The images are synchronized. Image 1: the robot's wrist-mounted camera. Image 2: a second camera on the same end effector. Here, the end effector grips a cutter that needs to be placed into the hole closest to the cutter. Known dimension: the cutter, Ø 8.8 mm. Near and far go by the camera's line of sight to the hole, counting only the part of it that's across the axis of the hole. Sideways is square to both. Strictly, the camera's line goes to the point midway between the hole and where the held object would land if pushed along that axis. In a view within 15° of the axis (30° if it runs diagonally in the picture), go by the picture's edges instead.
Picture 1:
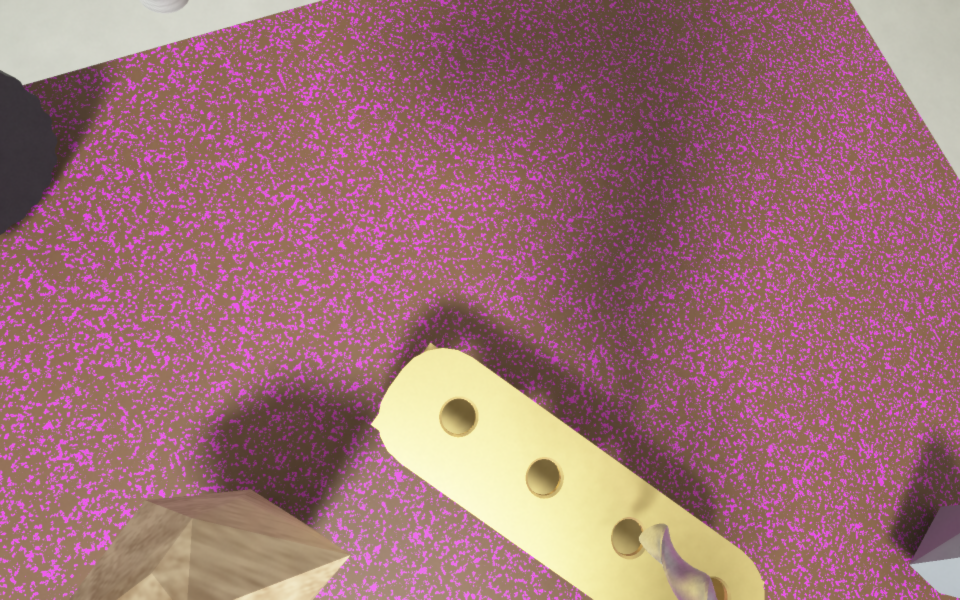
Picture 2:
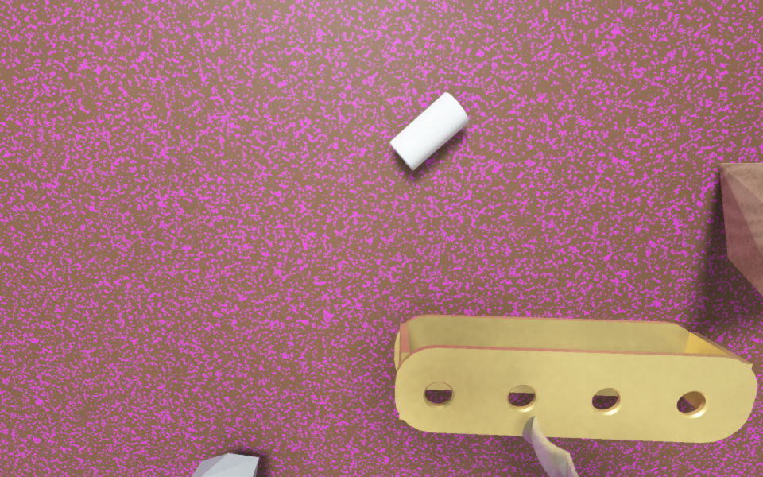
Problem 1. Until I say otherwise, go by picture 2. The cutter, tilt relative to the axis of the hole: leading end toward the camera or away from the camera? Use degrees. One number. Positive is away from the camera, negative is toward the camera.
11

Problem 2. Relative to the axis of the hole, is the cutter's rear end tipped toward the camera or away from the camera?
Toward

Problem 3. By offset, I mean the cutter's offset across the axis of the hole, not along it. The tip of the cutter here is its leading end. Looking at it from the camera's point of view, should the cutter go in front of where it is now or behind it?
front

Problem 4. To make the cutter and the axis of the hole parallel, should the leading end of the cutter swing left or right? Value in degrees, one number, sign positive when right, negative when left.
8

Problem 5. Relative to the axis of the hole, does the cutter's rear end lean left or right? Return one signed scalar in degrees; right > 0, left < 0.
8
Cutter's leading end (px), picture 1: (653, 533)
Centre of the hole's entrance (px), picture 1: (629, 538)
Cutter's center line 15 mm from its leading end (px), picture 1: (677, 565)
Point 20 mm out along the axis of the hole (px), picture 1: (668, 566)
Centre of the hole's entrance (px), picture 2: (522, 398)
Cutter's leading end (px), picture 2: (529, 427)
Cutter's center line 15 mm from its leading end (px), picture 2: (550, 453)
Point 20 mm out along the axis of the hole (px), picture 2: (545, 441)
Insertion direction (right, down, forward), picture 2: [0.03, -0.22, 0.97]
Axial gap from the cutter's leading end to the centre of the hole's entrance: 0.0086 m
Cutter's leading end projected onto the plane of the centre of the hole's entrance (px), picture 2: (521, 409)
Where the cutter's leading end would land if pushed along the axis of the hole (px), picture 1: (637, 523)
